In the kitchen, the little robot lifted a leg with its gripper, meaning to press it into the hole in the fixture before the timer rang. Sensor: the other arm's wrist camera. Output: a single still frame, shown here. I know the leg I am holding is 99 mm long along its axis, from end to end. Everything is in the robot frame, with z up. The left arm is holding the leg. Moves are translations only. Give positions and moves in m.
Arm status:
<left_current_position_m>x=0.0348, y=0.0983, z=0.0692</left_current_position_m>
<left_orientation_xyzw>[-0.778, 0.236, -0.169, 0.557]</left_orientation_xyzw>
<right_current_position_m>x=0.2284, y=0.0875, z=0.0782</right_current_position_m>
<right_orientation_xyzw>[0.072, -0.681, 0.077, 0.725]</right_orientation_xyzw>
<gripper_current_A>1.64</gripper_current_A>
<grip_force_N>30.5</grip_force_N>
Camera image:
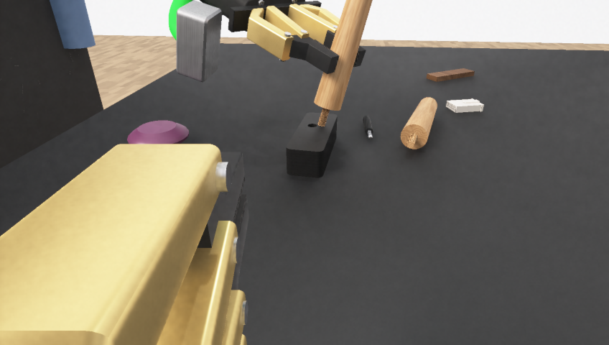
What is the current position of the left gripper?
x=0.0348, y=0.0983, z=0.0692
